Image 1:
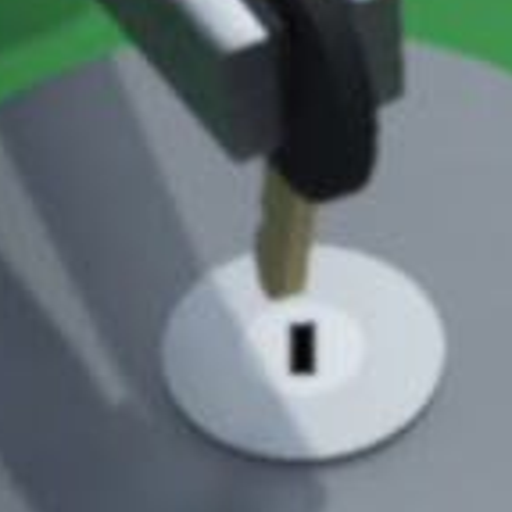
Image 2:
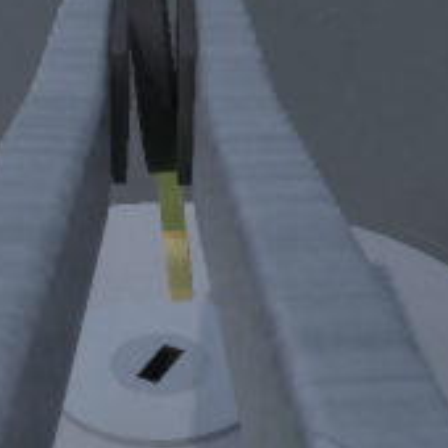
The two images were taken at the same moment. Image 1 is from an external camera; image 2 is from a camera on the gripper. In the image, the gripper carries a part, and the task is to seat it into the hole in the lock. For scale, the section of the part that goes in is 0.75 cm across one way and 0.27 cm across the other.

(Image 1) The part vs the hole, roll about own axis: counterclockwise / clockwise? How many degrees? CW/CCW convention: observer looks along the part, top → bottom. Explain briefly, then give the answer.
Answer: Across its bottom, its midline runs from (264,294) to (286,286)
Matched to the hole, that would run from (262,289) to (288,291)
So it's rolled about 28° counterclockwise
Final answer: 28° counterclockwise
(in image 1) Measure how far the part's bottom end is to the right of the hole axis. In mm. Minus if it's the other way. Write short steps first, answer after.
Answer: Bottom at (275,290), hole at (302,349)
Gap along the axis ≈ 11.2 mm
Pushed straight in, it lands at (279,359)
Its miss has a component of 23.9 px left
Scale that way ≈ 9.14 px/mm
Offset = 23.9 / 9.14 = 2.6 mm
Final answer: -2.6
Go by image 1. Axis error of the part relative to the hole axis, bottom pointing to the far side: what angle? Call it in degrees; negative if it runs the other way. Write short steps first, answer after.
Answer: If it were straight, the part would be seen about 42° from end-on
It's seen about 42° from end-on
Its top leans 42 - 42 = 0°
Final answer: 0
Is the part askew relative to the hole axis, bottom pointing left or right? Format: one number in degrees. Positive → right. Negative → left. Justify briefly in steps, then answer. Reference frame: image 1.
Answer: Bottom at (275,290)
30 mm back along its center line: (299,93)
If it were straight, that would be at (265,91)
The difference has a component of 33.6 px right
At about 9.87 px/mm, that's 33.6 / 9.87 = 3.4 mm
Its top leans asin(3.4 / 30) = 7° that way, so its bottom points left
Final answer: -7
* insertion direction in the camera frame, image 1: [0.04, 0.71, 0.70]
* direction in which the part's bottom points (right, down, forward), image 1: [-0.07, 0.70, 0.71]
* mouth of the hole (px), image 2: (160,363)
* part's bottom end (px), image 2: (182,296)
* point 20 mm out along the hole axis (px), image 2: (159,240)
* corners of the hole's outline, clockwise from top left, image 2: (164,344), (185,350), (157,383), (135,376)
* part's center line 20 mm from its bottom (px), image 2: (166,159)
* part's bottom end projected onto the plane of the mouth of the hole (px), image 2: (182,363)
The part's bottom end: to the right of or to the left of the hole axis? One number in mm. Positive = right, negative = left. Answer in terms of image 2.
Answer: 2.9
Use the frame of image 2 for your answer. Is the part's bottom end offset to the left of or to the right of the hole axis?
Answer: right
